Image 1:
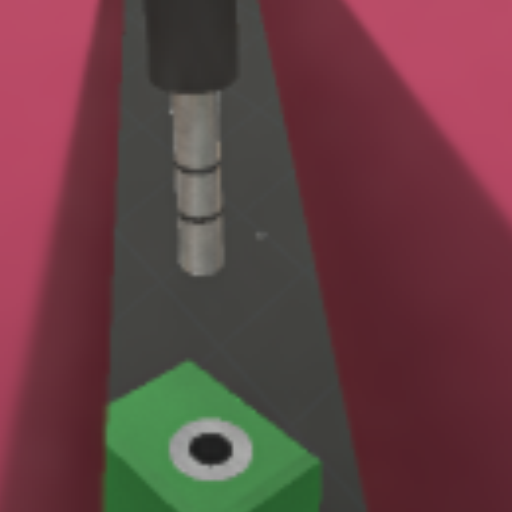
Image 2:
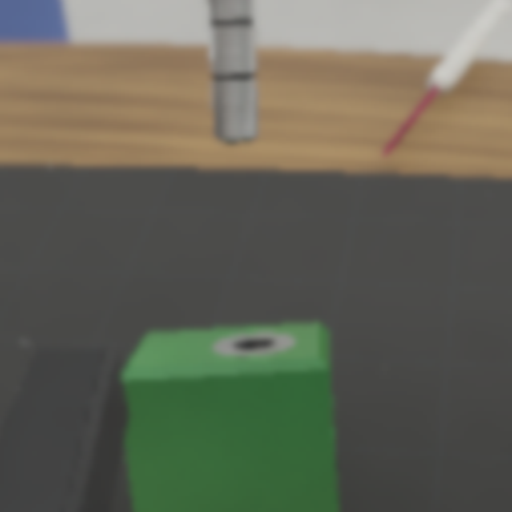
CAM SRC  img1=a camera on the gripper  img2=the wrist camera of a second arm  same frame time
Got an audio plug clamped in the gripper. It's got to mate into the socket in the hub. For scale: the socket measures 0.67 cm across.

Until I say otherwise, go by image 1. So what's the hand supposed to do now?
Swing the audio plug's tail end 3.8 degrees away from the camera, pivoting on its tip. Move the audio plug 0.9 mm right. Then push it straight in.
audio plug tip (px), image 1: (202, 266)
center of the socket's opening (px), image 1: (210, 449)
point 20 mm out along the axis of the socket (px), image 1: (209, 327)
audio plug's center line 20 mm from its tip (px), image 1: (196, 140)
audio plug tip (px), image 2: (236, 142)
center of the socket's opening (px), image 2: (253, 344)
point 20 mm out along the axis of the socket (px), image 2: (243, 210)
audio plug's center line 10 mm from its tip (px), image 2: (233, 71)
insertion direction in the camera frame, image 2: [0.05, 0.97, 0.24]
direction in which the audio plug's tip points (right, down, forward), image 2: [0.02, 0.95, 0.30]
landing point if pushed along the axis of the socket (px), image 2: (251, 346)
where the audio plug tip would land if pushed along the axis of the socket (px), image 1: (204, 451)
